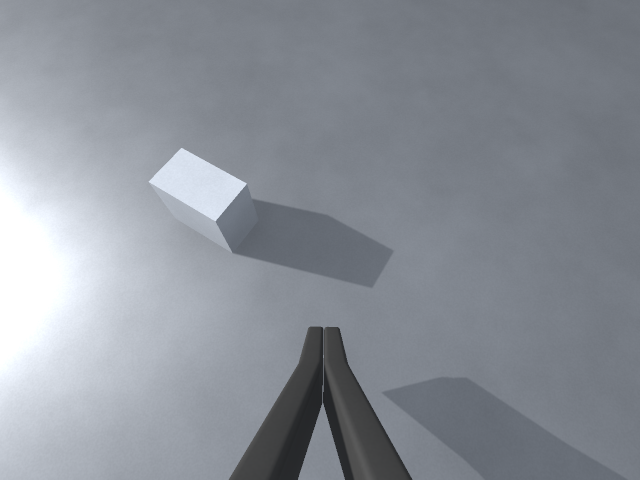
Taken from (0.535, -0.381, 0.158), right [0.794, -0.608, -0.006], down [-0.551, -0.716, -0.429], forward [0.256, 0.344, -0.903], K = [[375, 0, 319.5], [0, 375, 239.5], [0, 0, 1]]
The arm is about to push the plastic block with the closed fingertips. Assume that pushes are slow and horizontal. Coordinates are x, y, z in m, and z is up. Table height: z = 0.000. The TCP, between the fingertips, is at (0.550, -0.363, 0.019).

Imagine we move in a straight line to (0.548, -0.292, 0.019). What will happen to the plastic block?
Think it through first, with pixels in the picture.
The push goes from (323, 347) to (218, 214).
In the picture, it goes mostly up.
The center of mass is at (208, 202). Projected to the push's height, it's at (205, 197).
The push's line passes through the center of mass.
Pushing up, through the center of mass, slides it with almost no turn.
Answer: It slides along with almost no turn.

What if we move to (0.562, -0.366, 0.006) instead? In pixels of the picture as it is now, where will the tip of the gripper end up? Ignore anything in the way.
(352, 341)

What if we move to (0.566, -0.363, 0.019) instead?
(358, 319)

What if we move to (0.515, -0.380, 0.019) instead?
(271, 457)

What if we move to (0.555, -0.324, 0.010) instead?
(276, 267)
